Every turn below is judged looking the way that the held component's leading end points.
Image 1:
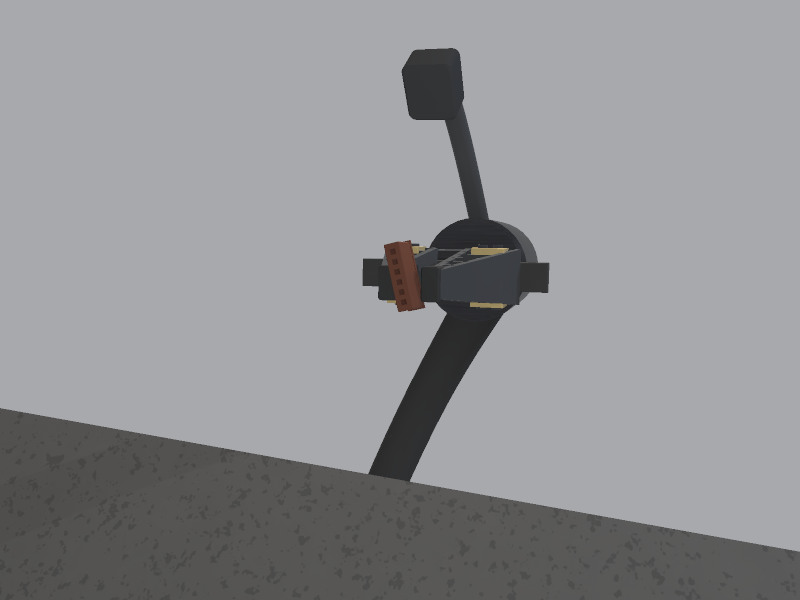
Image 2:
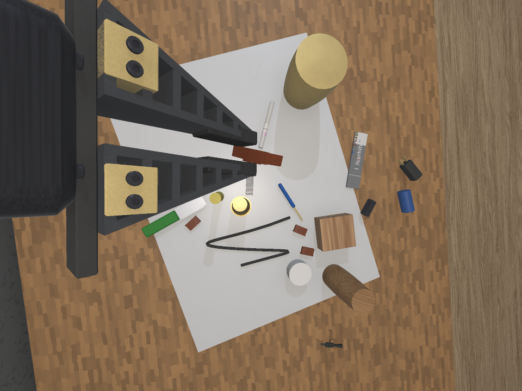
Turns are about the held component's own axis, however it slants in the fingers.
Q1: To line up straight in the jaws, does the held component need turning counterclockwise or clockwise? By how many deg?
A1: Counterclockwise, 14°
